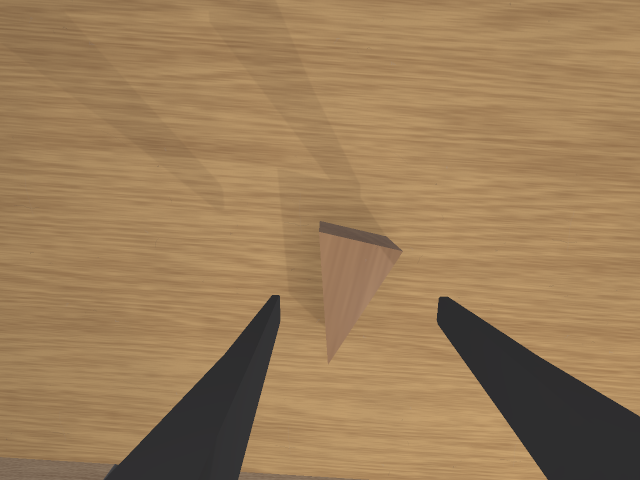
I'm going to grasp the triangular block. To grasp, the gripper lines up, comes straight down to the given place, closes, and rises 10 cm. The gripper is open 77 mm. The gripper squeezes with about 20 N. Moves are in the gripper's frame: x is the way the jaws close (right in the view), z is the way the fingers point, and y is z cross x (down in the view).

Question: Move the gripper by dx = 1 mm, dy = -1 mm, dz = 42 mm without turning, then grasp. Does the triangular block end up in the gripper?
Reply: Yes.

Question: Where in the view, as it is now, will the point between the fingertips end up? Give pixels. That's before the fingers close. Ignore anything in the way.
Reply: (351, 277)

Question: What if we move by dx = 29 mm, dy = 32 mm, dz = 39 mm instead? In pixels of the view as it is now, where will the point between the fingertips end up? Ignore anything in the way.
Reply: (394, 328)

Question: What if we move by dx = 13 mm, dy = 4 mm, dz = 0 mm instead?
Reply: (385, 315)
